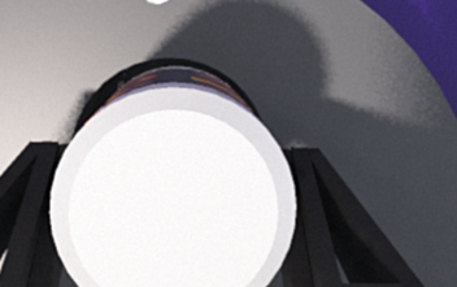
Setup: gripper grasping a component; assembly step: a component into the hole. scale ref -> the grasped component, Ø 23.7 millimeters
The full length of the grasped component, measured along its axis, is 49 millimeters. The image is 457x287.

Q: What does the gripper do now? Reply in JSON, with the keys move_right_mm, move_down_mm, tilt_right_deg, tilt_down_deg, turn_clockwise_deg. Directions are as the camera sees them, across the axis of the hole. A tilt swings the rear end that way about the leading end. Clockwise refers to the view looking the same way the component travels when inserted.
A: {"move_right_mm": -0.9, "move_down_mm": 1.5, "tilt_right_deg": 0, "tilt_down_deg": 0, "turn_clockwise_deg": 0}

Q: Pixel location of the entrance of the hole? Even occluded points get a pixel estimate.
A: (170, 156)

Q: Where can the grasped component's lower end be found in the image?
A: (176, 146)

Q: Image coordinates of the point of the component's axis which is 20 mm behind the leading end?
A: (175, 166)

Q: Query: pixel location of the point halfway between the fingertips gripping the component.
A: (175, 160)

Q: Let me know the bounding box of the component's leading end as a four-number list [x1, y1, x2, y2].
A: [109, 79, 242, 212]

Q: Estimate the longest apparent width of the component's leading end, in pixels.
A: 134

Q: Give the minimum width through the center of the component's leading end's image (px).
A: 131

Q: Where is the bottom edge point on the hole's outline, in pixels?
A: (171, 252)

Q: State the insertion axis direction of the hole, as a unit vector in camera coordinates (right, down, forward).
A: [-0.08, -0.09, 0.99]

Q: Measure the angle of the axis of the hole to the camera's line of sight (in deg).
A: 8

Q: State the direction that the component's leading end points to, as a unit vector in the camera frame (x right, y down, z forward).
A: [-0.08, -0.09, 0.99]

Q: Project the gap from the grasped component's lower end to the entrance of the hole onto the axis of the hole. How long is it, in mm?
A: Unclear when looking along the axis: probably 0 to 4 mm. A side view would settle it.

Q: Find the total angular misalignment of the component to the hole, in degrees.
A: 0
